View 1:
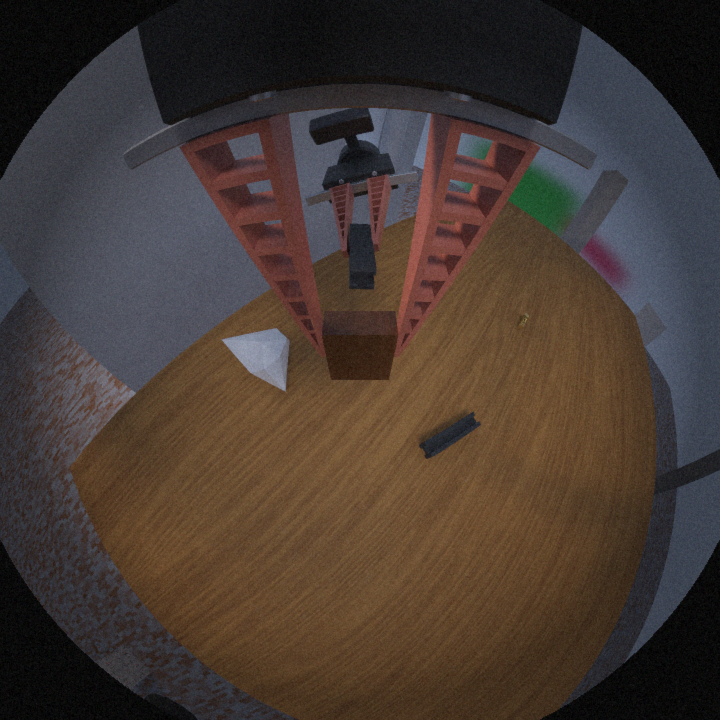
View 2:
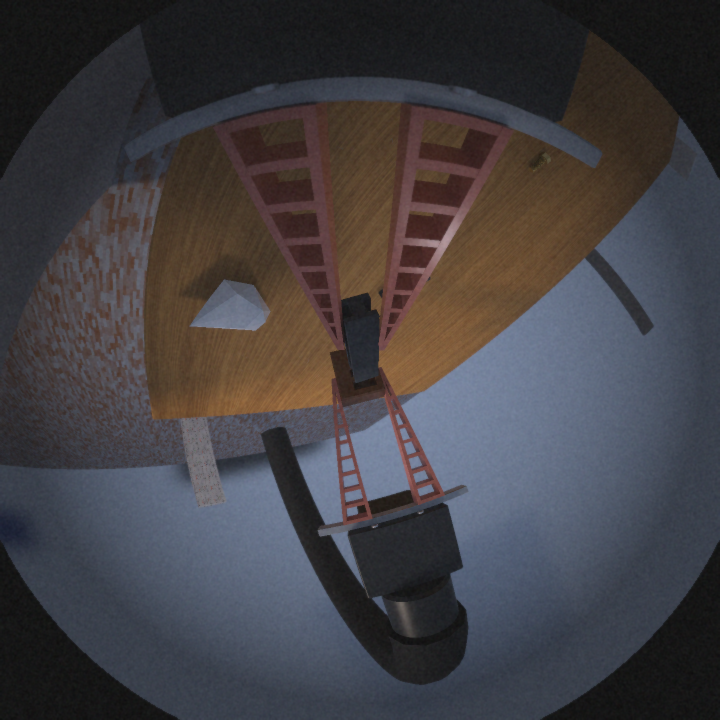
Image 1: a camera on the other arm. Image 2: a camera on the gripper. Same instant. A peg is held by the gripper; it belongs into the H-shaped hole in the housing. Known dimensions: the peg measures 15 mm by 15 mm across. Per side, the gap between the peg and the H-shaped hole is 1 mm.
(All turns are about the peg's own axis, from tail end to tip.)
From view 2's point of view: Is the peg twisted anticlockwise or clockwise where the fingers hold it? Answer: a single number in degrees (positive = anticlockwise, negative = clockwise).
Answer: 19
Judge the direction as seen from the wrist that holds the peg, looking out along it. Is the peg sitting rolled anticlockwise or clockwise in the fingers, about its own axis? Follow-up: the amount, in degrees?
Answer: anticlockwise, 19 degrees
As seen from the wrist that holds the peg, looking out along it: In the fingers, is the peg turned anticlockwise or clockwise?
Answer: anticlockwise
